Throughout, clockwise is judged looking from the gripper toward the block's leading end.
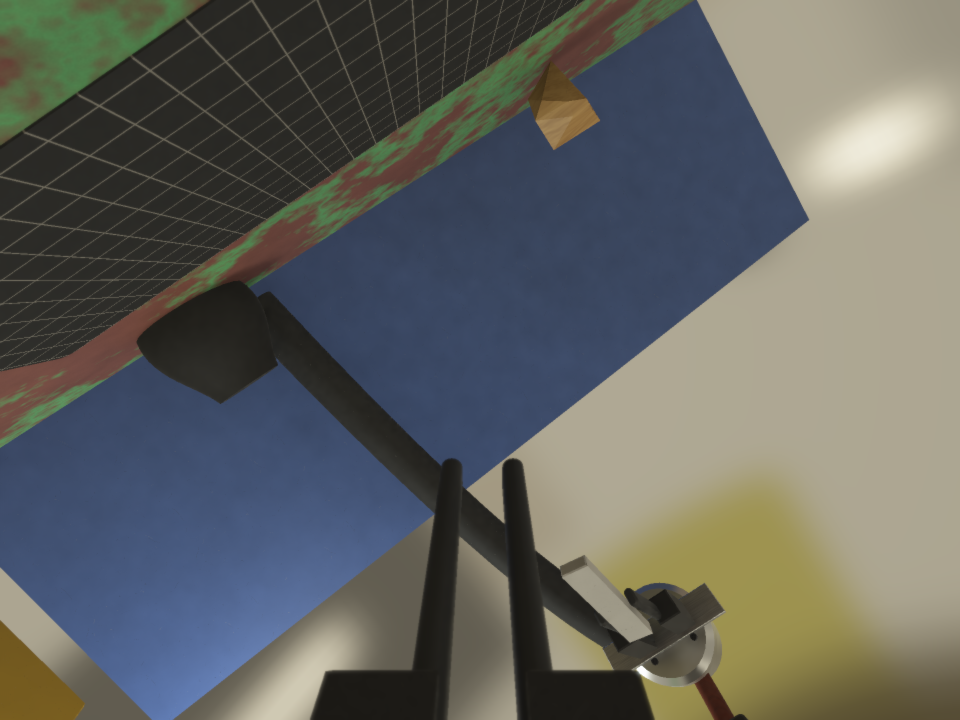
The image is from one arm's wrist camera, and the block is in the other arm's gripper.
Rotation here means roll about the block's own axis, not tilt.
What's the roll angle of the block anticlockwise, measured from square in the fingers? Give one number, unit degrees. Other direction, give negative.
10
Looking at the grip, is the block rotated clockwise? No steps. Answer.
no
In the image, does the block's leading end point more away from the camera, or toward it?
toward
